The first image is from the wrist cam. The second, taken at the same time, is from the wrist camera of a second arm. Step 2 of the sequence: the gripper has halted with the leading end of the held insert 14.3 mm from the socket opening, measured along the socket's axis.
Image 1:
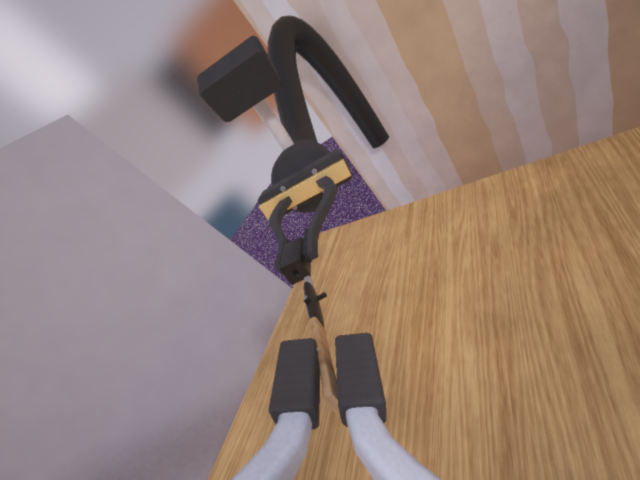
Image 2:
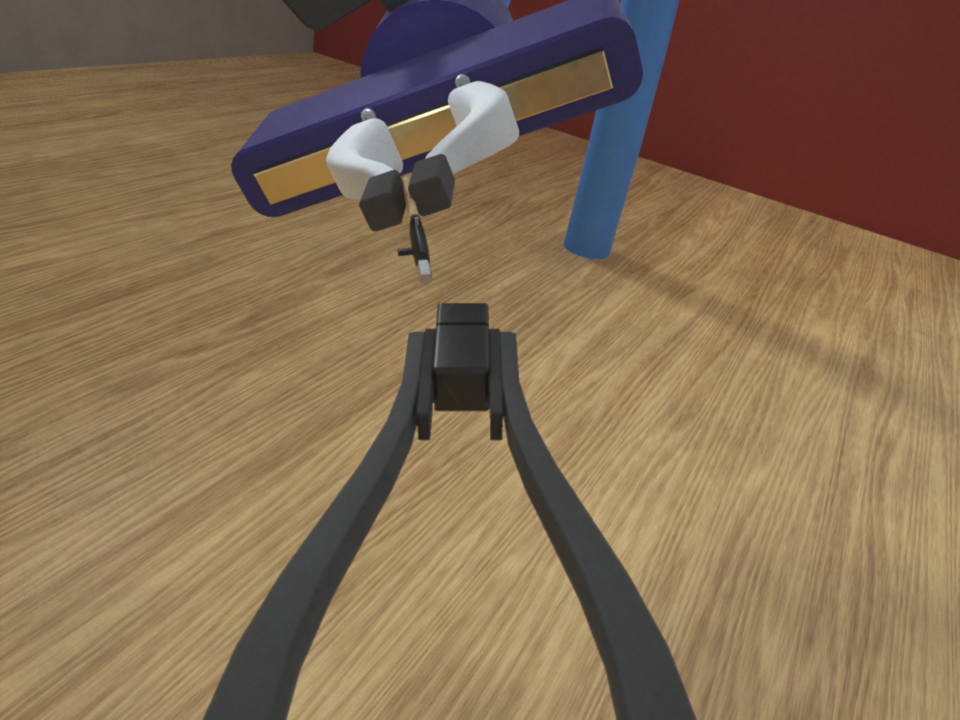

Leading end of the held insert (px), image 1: [307, 279]
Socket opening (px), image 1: [295, 272]
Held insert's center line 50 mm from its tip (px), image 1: [333, 397]
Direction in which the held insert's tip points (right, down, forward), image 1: [-0.17, -0.41, 0.89]
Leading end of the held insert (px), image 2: [426, 279]
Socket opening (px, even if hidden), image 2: [463, 324]
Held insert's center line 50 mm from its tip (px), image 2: [408, 192]
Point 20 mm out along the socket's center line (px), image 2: [464, 278]
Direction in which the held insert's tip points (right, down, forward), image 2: [0.16, 0.59, -0.79]
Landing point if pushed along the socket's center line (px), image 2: [422, 312]
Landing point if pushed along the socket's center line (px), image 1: [308, 260]

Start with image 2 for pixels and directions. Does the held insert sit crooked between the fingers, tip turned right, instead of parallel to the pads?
Yes

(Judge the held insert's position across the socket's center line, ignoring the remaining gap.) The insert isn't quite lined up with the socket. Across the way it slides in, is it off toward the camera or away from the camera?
toward

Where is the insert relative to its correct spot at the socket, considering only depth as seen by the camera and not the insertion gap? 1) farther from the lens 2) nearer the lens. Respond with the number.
2

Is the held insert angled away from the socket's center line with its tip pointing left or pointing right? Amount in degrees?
Right, 9°

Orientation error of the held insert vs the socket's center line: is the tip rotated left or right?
Right

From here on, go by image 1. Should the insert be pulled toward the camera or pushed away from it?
pushed

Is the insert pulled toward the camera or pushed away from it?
pulled
